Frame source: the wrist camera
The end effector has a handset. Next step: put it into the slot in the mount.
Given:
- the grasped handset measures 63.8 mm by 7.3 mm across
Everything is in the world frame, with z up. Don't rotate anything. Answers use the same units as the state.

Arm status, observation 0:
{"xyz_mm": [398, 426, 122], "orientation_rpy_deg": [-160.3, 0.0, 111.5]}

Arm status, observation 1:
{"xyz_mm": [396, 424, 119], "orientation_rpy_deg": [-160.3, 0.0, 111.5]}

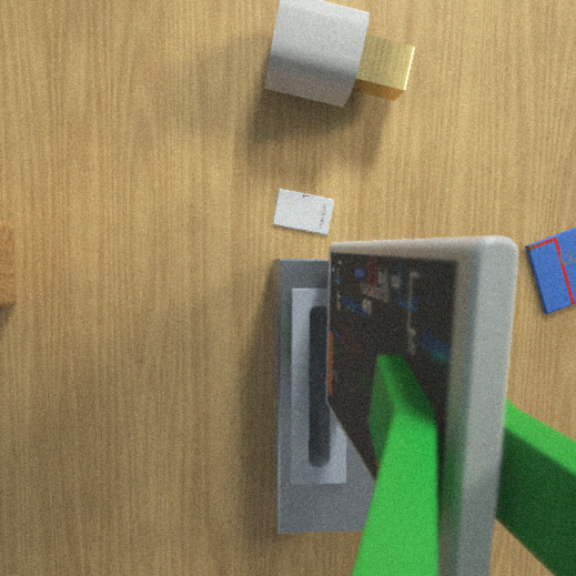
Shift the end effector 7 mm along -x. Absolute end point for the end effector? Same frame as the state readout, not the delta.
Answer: [389, 424, 119]
